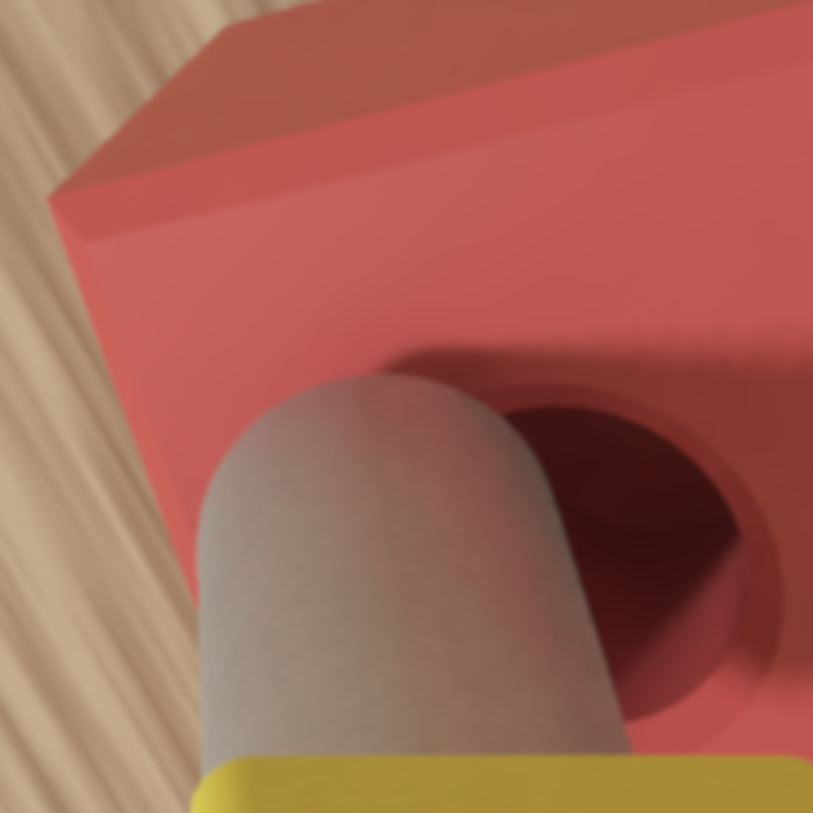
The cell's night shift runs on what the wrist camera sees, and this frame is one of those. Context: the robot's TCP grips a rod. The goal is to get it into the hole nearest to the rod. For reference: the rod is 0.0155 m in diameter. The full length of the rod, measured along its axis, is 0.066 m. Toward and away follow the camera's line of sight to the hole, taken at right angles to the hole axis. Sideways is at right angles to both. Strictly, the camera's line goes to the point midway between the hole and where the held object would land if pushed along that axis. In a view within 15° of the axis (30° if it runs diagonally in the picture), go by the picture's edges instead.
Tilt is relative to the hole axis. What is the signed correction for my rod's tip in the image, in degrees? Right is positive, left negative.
15°

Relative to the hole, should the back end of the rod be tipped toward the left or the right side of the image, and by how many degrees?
Toward the left side, 15 degrees

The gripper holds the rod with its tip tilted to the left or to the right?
The tip is tilted to the left.

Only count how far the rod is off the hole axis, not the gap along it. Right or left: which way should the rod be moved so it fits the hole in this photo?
right

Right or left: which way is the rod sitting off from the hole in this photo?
left

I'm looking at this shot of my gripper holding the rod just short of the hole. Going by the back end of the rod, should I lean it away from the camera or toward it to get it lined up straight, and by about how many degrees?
Away from the camera, 11°

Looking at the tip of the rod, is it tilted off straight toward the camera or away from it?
Away
